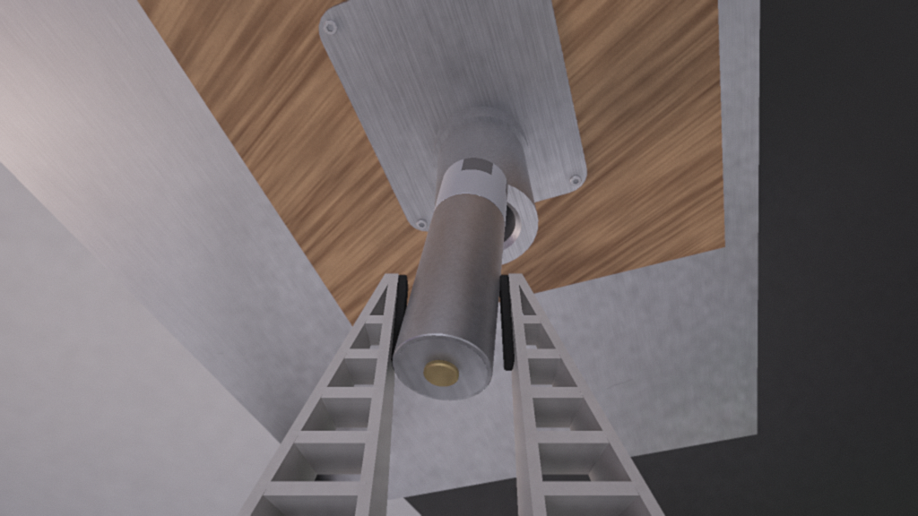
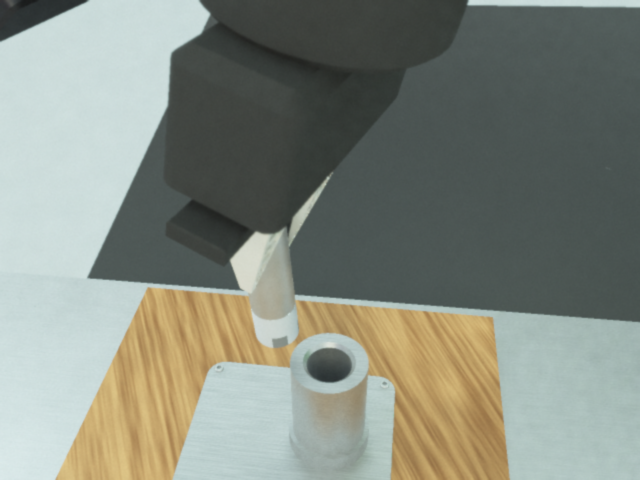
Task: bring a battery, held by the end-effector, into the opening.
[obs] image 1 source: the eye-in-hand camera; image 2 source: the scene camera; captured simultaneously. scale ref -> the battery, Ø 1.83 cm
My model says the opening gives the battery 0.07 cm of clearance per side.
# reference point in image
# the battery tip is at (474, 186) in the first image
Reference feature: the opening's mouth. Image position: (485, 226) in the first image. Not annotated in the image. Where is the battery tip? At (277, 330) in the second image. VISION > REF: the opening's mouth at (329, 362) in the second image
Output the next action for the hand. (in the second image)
Tilt the battery's back end 3 degrees right and 6 degrees farther from the camera, pivoting on its tip. Move the battery 0.0217 m right and 0.0069 m closer to the camera. Then slide it straight in.
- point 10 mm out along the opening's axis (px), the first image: (487, 245)
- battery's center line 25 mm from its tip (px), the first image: (465, 240)
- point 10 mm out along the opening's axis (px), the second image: (329, 346)
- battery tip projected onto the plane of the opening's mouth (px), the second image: (278, 351)
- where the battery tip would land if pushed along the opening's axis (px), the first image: (473, 164)
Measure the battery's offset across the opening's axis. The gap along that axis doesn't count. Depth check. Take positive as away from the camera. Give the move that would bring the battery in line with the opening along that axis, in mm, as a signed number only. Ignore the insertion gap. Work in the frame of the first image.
+22.7
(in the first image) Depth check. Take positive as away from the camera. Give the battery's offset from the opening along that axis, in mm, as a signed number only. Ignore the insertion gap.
-22.7
